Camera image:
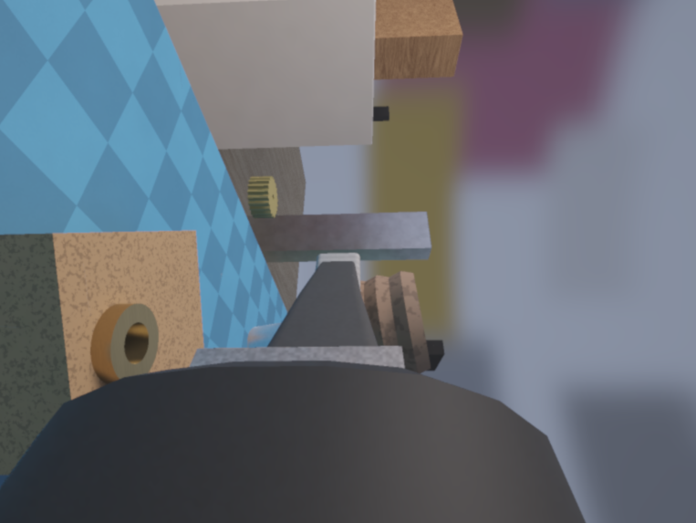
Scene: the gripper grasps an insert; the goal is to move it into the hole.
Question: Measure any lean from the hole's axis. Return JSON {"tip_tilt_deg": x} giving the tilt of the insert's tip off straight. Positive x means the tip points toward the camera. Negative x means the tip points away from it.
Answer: {"tip_tilt_deg": -9}
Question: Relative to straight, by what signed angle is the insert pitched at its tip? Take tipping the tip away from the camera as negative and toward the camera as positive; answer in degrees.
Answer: -9°
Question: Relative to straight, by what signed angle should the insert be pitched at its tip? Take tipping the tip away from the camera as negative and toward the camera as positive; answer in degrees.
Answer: +9°
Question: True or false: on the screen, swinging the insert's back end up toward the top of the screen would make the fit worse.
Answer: True
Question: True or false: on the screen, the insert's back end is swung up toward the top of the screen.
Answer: True
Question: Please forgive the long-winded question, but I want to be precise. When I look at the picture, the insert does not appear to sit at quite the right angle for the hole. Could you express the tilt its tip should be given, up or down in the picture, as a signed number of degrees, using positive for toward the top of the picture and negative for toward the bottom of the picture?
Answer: +8°
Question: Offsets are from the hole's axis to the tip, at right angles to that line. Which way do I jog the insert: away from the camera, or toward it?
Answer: toward
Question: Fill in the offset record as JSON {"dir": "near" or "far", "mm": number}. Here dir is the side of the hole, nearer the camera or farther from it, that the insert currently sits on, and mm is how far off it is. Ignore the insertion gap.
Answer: {"dir": "far", "mm": 1}
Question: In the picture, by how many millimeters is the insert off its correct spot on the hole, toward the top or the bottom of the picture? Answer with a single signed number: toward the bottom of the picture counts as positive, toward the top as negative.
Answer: +1 mm
